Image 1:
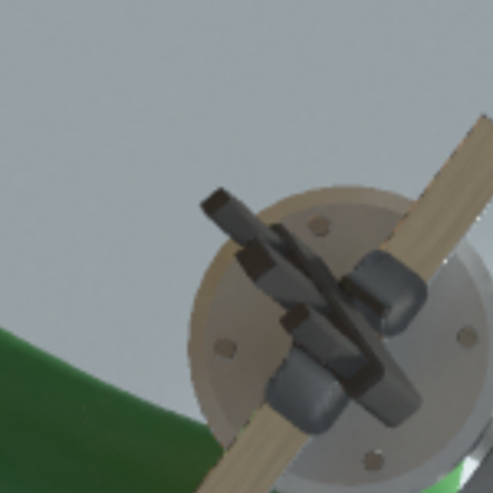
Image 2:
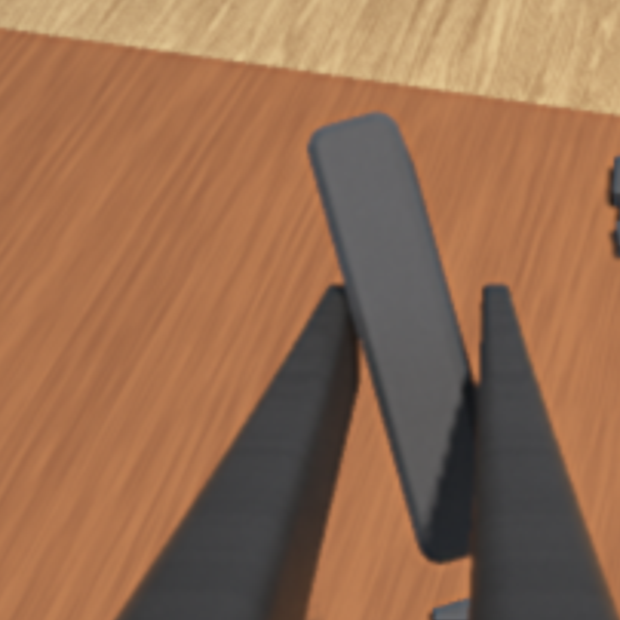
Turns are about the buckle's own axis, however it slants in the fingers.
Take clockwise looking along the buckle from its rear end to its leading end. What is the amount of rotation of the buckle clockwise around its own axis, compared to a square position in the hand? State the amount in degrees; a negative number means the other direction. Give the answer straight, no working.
-16

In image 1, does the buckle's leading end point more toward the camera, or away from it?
Toward
